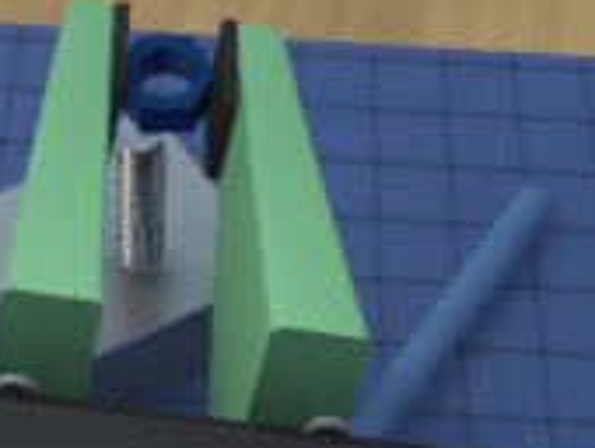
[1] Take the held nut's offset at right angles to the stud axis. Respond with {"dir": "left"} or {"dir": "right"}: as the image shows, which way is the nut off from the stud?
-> {"dir": "right"}
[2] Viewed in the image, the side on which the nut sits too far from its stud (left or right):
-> Right
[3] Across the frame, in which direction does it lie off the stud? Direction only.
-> right
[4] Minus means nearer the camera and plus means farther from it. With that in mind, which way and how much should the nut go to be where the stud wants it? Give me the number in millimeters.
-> +1.3 mm
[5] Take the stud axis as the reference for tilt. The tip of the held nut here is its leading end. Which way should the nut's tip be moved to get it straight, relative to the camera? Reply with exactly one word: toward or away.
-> toward
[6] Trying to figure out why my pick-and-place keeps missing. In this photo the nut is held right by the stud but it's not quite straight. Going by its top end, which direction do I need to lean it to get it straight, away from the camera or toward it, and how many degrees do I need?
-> Away from the camera, 10°
